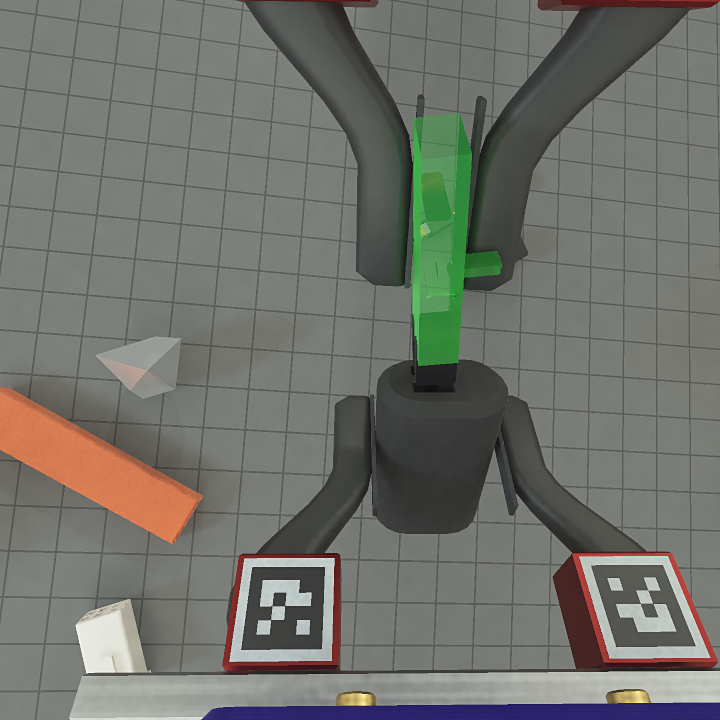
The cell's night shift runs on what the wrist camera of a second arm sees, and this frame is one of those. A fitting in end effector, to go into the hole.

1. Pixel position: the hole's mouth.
[432, 377]
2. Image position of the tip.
[433, 369]
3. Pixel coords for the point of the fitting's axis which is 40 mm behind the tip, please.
[439, 186]
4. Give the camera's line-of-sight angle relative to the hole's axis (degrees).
48°
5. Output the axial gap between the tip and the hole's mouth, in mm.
2.1 mm
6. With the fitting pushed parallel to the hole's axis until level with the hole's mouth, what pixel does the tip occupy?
[432, 377]
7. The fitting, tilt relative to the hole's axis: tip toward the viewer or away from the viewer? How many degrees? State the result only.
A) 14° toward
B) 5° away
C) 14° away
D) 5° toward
C
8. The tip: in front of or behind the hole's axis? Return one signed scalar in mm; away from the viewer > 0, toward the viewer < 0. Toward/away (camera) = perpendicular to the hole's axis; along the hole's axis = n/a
0.0
